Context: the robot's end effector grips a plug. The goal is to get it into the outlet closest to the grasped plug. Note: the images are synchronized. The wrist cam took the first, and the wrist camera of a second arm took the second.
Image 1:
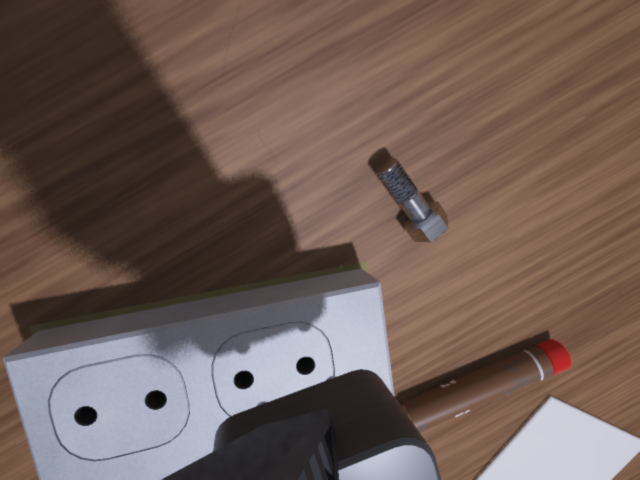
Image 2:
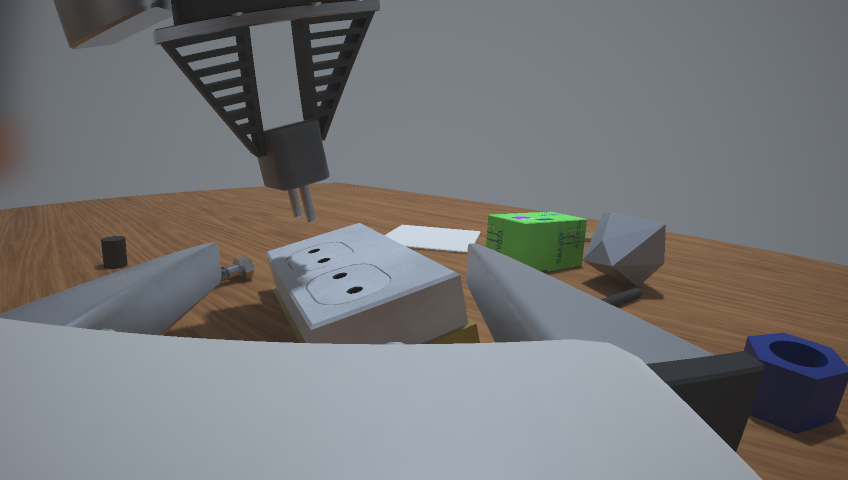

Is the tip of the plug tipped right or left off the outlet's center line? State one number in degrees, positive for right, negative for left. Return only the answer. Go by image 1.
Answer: 0.3

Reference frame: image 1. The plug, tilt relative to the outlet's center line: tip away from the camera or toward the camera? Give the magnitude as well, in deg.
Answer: 0.4° away

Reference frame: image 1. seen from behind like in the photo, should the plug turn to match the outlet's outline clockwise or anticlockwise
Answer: clockwise

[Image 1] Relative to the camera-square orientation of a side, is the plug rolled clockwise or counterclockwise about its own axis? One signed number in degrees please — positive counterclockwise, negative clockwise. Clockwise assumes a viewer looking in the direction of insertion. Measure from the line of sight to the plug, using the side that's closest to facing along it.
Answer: 3.1

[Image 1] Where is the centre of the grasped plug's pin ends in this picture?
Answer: [298, 395]

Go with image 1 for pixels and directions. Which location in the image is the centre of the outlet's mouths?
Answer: [275, 372]

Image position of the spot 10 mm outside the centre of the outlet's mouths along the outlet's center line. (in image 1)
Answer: [278, 389]

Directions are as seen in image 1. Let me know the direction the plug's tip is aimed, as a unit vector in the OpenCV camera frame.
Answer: [-0.18, -0.14, 0.97]

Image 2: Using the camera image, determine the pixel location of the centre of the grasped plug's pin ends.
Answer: [305, 218]

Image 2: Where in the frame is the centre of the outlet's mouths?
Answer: [318, 255]

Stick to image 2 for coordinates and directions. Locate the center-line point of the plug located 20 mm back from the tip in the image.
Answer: [294, 177]

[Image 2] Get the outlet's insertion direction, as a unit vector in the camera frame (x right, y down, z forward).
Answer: [0.18, 0.94, 0.30]

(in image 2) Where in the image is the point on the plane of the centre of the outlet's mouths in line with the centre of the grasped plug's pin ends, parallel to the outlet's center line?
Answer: [314, 253]

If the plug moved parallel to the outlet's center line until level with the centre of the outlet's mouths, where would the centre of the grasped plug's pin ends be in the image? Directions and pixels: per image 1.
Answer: [290, 366]

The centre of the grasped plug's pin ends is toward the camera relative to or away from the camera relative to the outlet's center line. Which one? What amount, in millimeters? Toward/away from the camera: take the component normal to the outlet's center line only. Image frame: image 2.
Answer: 4.7 mm away

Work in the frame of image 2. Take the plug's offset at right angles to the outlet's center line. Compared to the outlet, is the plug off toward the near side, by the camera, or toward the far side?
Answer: Toward the far side, 4.7 mm.
